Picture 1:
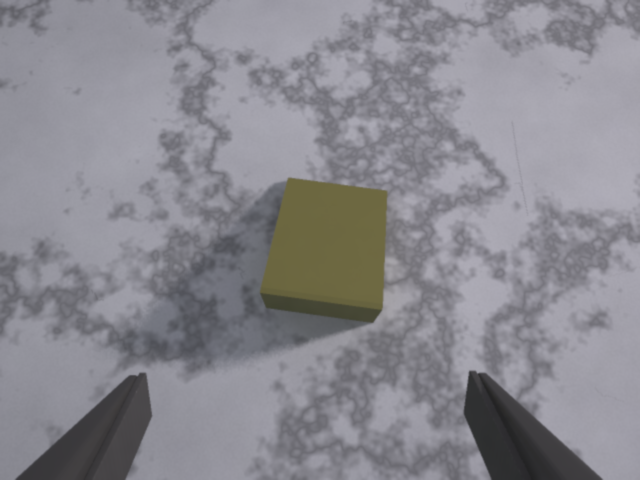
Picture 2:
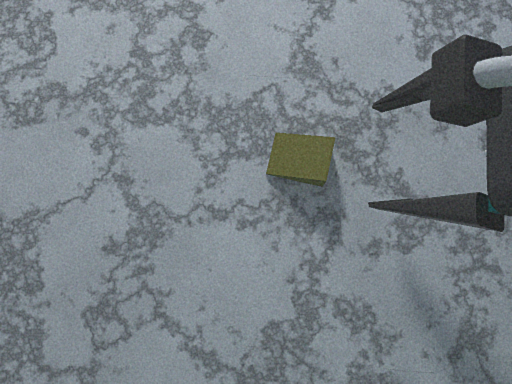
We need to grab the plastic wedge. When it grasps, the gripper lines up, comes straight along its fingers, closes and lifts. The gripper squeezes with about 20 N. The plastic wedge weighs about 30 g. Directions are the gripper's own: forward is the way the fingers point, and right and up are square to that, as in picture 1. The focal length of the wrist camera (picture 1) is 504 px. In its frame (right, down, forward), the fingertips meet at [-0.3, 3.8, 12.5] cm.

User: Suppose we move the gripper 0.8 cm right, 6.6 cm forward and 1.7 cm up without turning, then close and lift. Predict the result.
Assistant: It slips out as the fingers close.

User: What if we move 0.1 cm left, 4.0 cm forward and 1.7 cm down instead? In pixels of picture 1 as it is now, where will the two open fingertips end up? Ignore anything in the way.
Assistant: [189, 358] and [423, 357]

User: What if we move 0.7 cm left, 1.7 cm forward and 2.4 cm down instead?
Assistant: [150, 424] and [415, 422]

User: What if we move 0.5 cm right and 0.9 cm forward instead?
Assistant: [179, 370] and [473, 368]

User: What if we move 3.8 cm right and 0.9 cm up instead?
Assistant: [305, 363] and [624, 361]
